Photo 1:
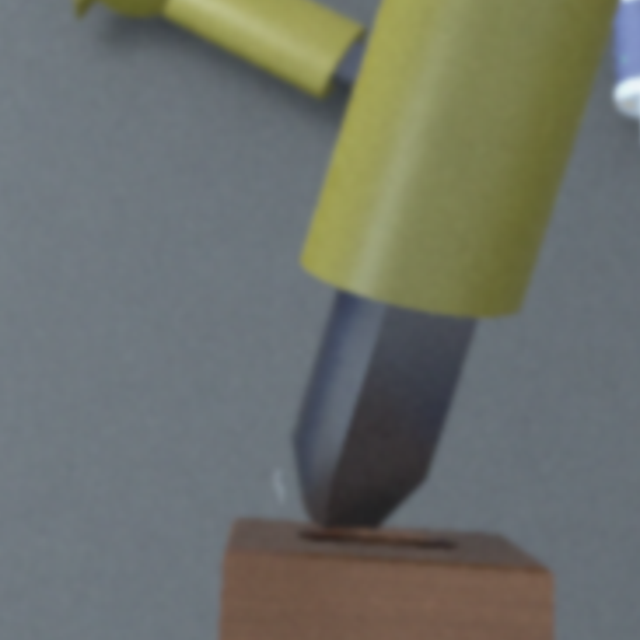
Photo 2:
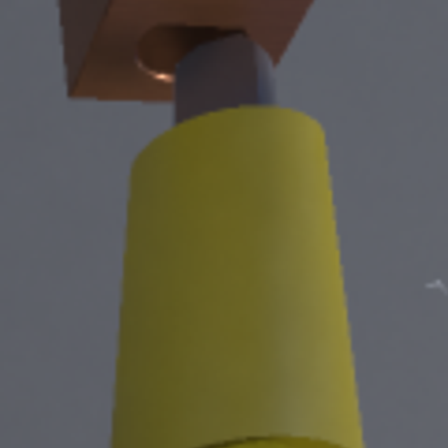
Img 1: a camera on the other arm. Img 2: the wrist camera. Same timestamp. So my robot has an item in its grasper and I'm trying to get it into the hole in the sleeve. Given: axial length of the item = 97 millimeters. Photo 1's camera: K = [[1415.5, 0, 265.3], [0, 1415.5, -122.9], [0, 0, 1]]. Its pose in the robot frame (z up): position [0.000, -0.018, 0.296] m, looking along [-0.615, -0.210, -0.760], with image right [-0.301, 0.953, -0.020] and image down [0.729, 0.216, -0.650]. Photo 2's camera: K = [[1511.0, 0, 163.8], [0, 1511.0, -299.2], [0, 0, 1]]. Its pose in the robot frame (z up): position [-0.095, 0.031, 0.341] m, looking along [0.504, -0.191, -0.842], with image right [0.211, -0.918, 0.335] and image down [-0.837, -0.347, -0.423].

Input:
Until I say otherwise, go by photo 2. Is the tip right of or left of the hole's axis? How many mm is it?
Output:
Right, 4 mm
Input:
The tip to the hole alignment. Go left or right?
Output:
Left
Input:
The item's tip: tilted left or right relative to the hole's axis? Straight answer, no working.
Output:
Right
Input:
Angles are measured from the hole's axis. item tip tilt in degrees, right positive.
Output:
5.3
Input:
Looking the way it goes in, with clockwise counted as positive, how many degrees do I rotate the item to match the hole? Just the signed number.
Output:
+33.5
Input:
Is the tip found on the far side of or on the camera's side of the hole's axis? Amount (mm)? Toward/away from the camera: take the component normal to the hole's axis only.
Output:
0 mm
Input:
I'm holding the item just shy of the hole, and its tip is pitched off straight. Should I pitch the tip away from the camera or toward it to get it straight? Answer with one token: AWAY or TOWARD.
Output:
TOWARD
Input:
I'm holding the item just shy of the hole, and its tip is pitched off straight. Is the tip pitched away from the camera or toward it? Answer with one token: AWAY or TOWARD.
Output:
AWAY
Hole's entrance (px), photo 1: (377, 539)
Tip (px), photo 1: (339, 516)
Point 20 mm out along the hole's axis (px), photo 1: (384, 294)
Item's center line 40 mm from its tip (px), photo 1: (483, 65)
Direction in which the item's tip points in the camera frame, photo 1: [-0.30, 0.95, 0.04]
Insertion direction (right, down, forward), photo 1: [-0.06, 0.94, -0.33]
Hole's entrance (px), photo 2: (191, 47)
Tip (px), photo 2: (224, 52)
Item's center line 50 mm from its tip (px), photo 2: (231, 358)
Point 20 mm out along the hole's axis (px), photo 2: (216, 197)
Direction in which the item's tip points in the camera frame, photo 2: [0.02, -0.34, 0.94]
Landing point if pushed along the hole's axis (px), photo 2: (221, 39)
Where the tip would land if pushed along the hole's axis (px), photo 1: (338, 539)
